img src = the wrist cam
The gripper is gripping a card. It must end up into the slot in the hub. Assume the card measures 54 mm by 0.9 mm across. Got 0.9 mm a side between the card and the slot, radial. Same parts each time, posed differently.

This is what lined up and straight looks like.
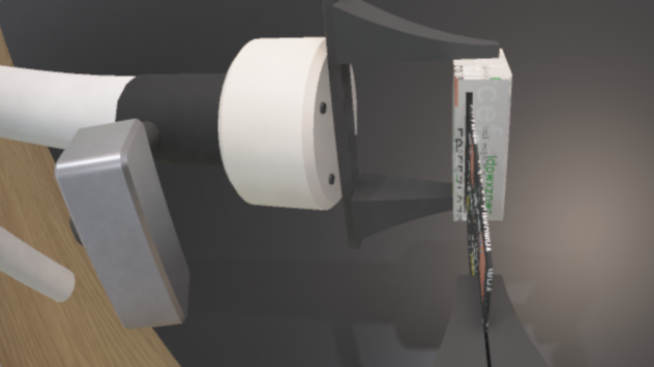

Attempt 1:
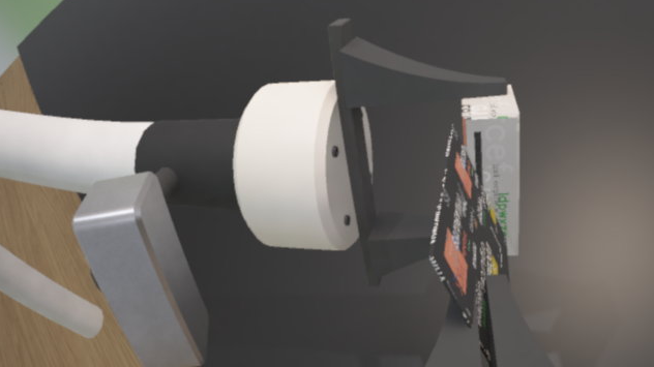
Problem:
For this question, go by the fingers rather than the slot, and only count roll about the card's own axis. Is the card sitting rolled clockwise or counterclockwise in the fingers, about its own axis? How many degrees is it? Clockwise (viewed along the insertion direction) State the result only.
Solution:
counterclockwise, 24°

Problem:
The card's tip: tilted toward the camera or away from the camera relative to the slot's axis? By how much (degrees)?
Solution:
away, 3°
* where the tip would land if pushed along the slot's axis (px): [480, 179]
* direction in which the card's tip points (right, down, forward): [0.10, -0.31, 0.95]

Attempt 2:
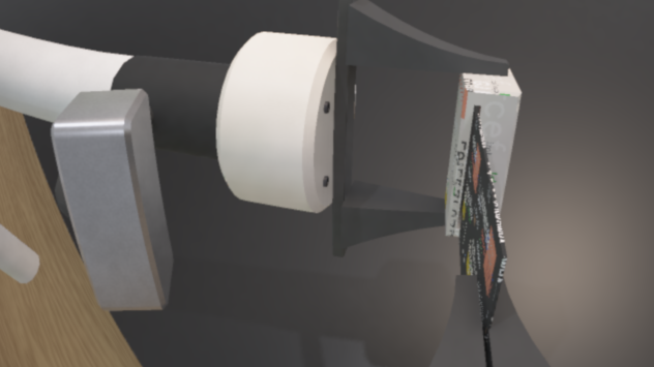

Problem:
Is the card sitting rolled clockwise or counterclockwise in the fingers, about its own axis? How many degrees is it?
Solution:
clockwise, 6°

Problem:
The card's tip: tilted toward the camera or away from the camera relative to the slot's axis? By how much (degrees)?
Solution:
0°
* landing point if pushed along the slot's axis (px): [467, 170]
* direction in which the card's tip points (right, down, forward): [0.02, -0.36, 0.93]

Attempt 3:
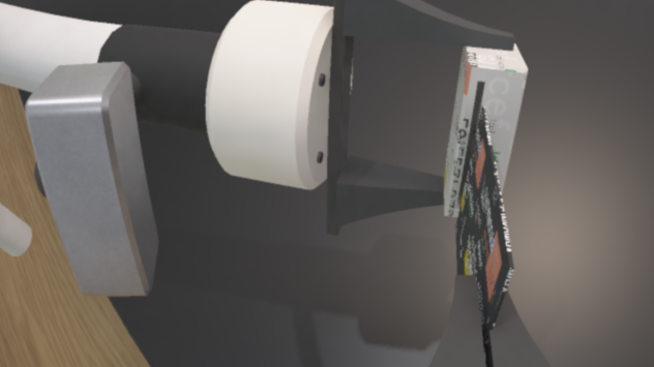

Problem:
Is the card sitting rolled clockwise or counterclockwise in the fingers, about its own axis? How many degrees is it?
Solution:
clockwise, 10°

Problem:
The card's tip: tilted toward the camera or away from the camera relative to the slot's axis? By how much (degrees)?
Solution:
0°
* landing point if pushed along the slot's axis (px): [469, 167]
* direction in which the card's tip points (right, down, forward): [0.03, -0.41, 0.91]

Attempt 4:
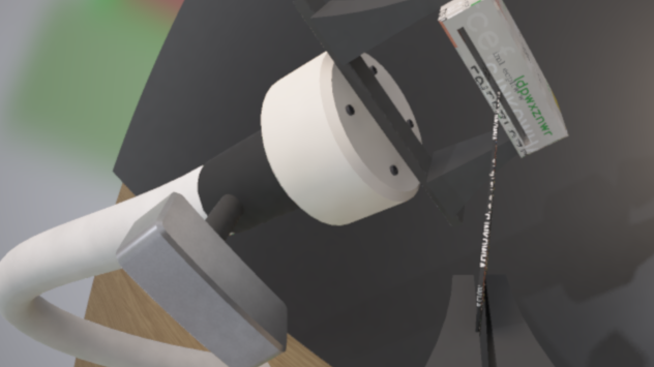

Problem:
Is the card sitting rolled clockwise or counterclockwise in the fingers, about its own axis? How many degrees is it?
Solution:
0°

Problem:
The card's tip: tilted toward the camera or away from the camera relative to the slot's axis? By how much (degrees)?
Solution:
toward, 3°
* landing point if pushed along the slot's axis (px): [493, 137]
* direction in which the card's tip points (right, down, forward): [0.16, -0.51, 0.85]

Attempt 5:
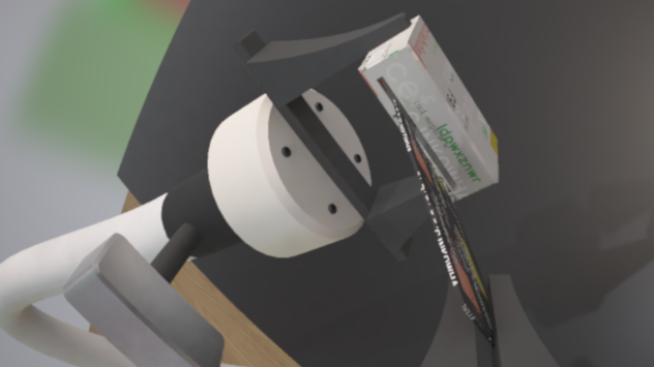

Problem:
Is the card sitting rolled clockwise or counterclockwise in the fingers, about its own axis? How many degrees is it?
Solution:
counterclockwise, 22°

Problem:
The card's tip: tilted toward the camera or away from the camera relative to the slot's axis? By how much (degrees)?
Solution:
toward, 1°
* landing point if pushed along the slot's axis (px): [426, 146]
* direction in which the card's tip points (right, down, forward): [-0.22, -0.52, 0.83]

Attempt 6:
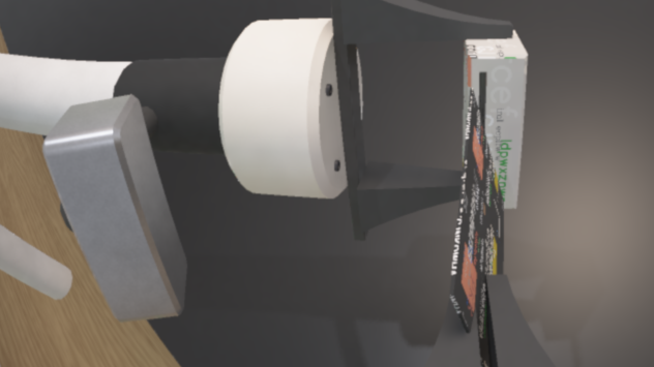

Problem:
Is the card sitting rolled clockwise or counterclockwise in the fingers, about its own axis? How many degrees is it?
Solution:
counterclockwise, 15°

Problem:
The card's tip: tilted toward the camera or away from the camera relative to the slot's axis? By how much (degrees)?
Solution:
toward, 8°
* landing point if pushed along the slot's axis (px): [487, 141]
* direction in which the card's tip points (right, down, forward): [0.12, -0.55, 0.83]
